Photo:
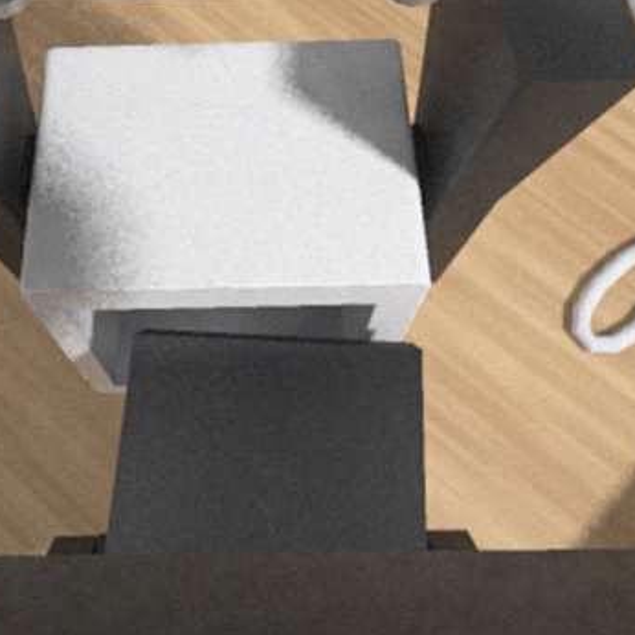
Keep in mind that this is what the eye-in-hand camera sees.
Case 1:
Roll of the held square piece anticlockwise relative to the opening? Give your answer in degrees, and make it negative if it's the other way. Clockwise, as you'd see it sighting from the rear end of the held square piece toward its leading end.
2
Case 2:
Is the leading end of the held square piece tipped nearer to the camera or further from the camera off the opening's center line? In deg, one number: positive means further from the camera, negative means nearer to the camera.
0
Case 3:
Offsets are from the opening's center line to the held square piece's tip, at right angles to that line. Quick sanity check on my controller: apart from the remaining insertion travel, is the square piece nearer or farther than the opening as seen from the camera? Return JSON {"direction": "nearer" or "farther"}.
{"direction": "farther"}
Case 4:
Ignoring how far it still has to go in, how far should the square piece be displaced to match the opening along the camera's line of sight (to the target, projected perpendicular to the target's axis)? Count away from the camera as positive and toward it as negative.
-3.0 mm
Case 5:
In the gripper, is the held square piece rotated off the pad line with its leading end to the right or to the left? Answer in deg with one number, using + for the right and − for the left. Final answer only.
5
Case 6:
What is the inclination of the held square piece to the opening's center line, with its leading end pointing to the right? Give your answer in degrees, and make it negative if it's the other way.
5
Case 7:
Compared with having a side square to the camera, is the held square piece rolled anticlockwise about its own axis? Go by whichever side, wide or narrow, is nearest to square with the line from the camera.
Yes
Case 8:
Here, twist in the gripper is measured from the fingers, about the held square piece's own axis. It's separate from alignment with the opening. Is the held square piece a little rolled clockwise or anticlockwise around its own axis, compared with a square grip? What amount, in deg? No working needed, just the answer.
2 deg anticlockwise
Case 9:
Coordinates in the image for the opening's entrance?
(226, 351)
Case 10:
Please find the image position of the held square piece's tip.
(279, 370)
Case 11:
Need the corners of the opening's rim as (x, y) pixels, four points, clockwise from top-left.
(63, 310), (377, 303), (346, 382), (115, 386)
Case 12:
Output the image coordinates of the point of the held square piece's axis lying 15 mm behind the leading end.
(273, 478)
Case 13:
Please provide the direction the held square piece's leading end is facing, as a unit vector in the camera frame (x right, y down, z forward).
[0.07, -0.91, 0.42]
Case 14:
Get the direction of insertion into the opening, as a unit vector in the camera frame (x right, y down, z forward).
[-0.01, -0.91, 0.42]
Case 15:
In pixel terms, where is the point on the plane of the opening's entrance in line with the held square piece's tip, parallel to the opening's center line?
(278, 356)
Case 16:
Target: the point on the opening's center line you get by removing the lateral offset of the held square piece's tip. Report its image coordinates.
(226, 365)
